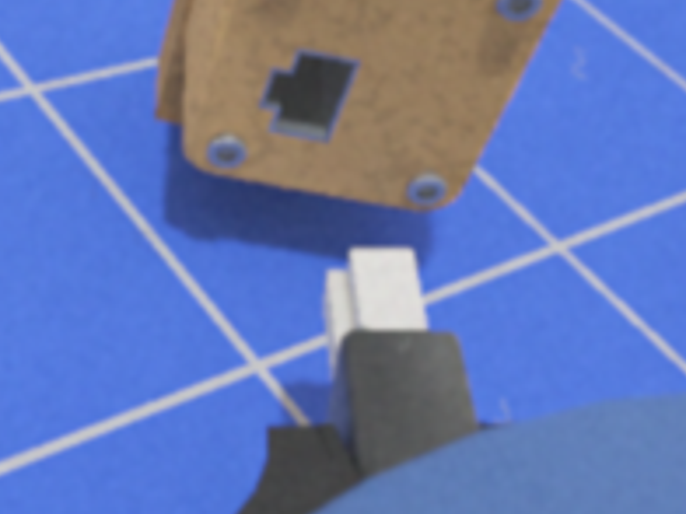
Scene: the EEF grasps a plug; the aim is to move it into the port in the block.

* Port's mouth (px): (313, 96)
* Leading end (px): (374, 287)
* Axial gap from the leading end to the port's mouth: 25.6 mm
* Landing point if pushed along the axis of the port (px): (356, 143)
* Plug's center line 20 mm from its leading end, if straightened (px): (391, 428)

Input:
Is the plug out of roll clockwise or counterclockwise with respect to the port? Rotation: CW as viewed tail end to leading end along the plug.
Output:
Counterclockwise

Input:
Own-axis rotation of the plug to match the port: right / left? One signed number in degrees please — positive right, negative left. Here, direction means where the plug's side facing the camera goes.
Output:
11

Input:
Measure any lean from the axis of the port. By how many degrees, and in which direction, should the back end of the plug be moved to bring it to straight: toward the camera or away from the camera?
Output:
3°, away from the camera

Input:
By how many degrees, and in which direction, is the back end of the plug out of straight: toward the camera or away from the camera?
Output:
3°, toward the camera

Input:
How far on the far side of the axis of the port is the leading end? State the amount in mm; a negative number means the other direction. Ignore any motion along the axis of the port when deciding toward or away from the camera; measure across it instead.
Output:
8.1

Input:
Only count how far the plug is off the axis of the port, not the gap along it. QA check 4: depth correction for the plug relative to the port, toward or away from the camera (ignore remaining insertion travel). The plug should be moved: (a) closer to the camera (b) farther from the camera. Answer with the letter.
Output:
a
